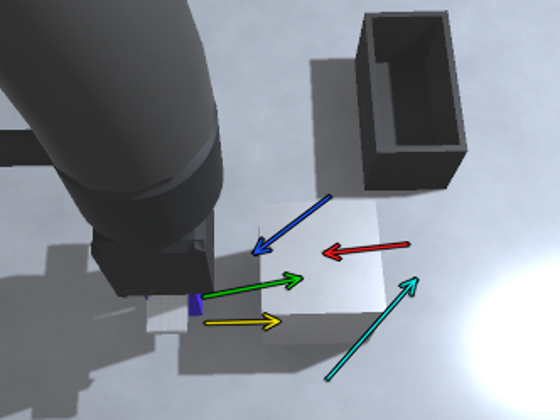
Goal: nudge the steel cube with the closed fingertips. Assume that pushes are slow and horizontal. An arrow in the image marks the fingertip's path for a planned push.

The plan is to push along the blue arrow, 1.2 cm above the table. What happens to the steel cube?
It slides, and turns counterclockwise by about 20° (seen from above).

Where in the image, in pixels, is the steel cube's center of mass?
(315, 276)

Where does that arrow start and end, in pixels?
From (329, 196) to (255, 252)
